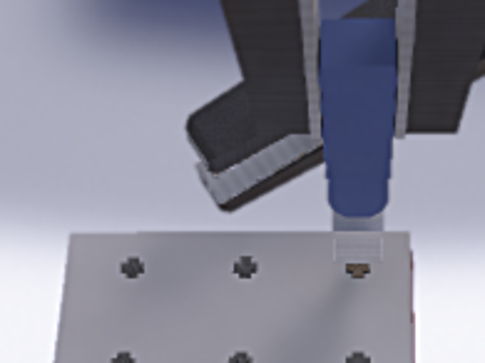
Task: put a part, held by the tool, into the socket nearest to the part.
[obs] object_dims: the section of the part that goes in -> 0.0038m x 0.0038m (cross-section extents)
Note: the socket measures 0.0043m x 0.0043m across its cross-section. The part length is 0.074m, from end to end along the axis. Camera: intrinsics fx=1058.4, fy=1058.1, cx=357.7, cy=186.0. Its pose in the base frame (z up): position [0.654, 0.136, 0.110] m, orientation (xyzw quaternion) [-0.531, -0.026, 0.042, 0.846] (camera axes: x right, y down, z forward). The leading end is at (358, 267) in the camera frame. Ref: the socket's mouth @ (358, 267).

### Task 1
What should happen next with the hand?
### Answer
It's lined up and straight, so guide it straight in.
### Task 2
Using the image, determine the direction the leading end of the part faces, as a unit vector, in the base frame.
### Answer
[-0.10, 1.00, 0.00]
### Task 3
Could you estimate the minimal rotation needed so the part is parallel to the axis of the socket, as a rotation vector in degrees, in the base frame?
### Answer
[0, 0, 0]
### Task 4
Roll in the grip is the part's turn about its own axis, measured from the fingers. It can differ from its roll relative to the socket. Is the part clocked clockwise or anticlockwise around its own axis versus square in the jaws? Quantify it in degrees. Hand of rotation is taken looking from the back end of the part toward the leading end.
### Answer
Hard to tell from this view: probably between 14° clockwise and 16° anticlockwise. A closer look or another angle would help.
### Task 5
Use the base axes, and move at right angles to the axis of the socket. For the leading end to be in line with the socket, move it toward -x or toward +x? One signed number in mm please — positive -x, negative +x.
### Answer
0.0
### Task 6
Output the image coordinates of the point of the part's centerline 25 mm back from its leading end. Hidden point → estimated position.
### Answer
(358, 210)
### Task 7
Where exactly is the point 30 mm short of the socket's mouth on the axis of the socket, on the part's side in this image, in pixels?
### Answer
(356, 197)
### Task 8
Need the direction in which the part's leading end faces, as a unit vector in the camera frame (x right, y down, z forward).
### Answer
[0.00, 0.43, 0.90]
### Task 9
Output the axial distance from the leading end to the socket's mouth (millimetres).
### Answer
0.2 mm
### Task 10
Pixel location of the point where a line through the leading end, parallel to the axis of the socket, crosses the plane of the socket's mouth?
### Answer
(358, 267)
